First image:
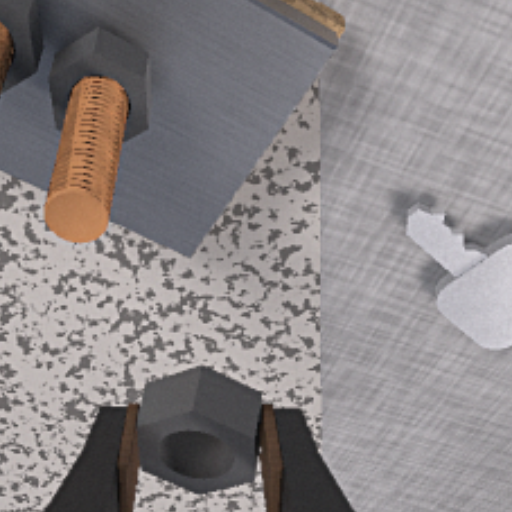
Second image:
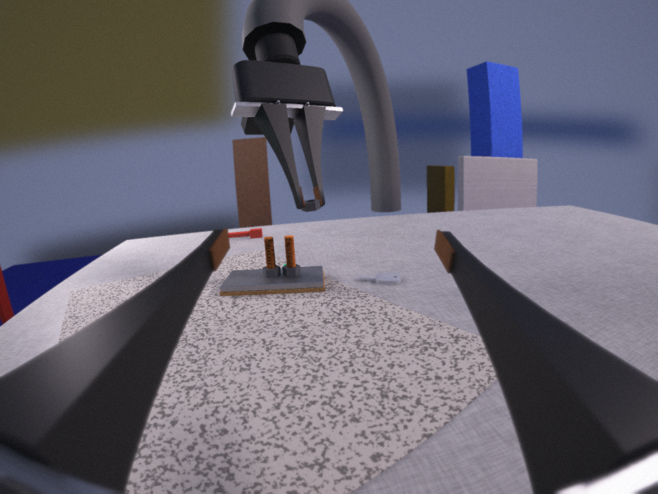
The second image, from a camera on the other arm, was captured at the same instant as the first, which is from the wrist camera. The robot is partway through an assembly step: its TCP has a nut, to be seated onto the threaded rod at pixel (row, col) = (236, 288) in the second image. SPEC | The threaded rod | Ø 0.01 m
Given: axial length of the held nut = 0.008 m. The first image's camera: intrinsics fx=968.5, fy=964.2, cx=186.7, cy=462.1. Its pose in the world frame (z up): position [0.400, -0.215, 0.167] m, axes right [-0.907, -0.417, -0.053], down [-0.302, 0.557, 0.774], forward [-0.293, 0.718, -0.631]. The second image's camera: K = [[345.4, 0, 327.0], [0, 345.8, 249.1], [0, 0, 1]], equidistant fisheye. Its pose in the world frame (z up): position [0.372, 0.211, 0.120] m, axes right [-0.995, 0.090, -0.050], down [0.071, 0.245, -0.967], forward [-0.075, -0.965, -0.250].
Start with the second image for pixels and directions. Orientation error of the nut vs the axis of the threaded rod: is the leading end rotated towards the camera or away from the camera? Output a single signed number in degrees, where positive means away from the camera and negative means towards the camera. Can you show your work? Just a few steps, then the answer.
If it were straight, the nut would be seen about 82° from end-on
It's seen about 78° from end-on
Its back end leans 82 - 78 = 4° towards the camera, so its leading end points away from the camera
Final answer: 4
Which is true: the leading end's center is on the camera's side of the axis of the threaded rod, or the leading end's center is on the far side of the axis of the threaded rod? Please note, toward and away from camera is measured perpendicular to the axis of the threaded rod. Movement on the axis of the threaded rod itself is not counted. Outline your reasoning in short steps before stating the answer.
The second image: leading end at (311, 209), threaded rod at (288, 236)
The first image: leading end at (205, 408), threaded rod at (76, 218)
Let g be the gap along the axis, d the offset away from the second image's camera, and s the offset to the right in the second image
s ≈ 23.8 mm
In the second image it looks 24.1 mm out along the axis: 0.98 g + 0.21 d - 0.01 s = 24.1
In the first image it looks 21.3 mm out along the axis: 0.61 g - 0.78 d + 0.14 s = 21.3
Solving: g = 25.5 mm, d = -3.1 mm
Final answer: camera's side
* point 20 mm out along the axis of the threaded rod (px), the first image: (57, 309)
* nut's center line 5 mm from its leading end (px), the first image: (199, 435)
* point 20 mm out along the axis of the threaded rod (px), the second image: (287, 216)
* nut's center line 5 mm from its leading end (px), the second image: (310, 204)
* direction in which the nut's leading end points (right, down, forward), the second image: [0.13, 0.94, 0.32]
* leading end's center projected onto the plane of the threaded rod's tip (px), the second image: (312, 235)
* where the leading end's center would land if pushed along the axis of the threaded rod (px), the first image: (212, 289)
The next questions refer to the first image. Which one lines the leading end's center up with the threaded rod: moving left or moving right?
left
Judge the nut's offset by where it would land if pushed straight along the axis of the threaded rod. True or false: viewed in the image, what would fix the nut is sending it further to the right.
False
